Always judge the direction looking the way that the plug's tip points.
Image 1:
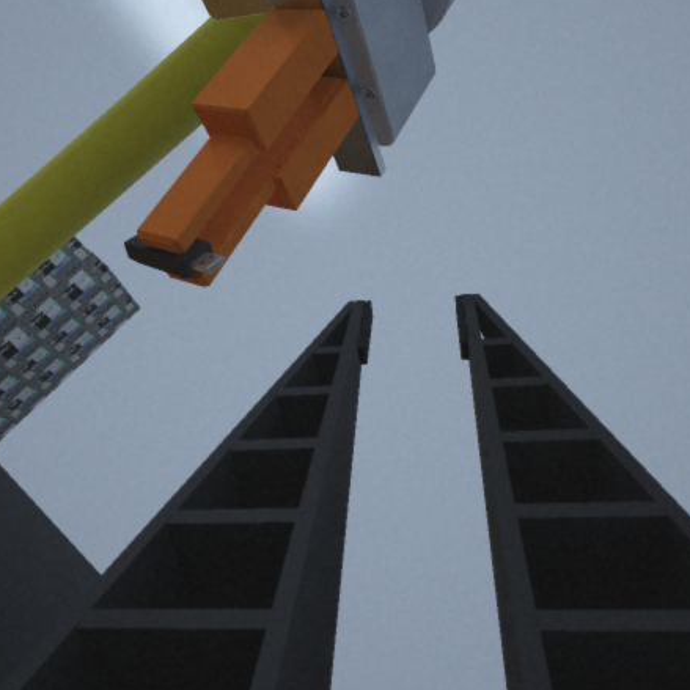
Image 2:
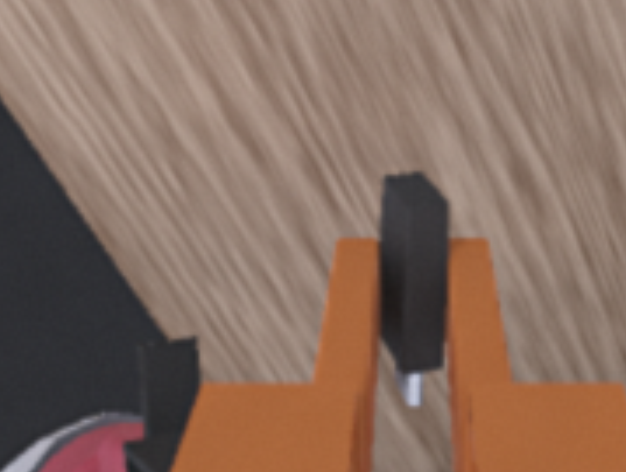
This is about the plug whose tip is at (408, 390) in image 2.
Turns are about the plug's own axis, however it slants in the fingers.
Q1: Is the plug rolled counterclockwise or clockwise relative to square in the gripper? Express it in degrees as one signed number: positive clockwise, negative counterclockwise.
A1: -20
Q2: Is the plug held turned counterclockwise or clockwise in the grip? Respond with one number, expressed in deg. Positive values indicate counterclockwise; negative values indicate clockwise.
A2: 20
